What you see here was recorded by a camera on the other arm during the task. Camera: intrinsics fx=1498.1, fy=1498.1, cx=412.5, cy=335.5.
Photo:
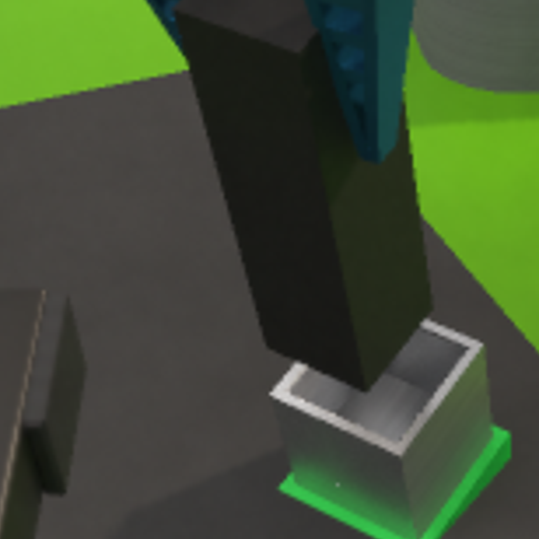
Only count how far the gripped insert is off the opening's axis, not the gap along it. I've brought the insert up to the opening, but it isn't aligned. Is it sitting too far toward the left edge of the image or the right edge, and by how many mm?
The left edge, 3.6 mm

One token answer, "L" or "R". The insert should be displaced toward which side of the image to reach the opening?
R

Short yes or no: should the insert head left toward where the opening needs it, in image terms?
No

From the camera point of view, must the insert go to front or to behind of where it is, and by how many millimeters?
To behind, 3.8 mm

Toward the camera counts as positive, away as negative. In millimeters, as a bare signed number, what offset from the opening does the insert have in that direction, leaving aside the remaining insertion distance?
3.8
